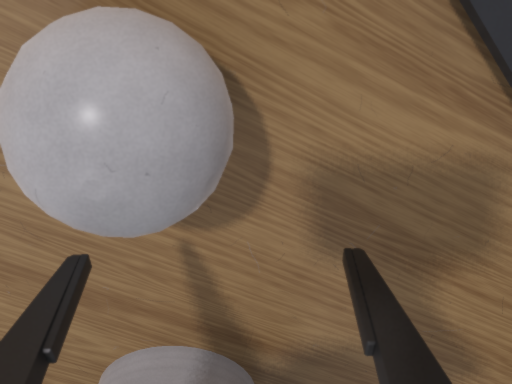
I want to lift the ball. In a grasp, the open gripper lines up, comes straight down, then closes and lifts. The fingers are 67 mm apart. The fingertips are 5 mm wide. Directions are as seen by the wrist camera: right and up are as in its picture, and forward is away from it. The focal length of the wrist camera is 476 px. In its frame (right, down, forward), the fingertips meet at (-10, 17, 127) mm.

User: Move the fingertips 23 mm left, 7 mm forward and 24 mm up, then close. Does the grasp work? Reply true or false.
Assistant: true

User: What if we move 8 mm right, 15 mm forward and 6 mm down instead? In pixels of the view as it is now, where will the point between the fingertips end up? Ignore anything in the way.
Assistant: (249, 270)

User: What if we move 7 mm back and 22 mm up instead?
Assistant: (215, 171)

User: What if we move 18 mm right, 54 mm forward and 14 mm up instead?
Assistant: (275, 201)

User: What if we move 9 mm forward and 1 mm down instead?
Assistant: (219, 256)

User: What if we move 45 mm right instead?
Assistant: (386, 256)

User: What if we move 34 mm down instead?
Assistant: (216, 383)

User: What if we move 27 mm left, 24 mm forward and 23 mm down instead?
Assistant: (139, 319)

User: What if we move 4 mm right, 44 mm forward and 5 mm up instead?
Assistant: (237, 224)
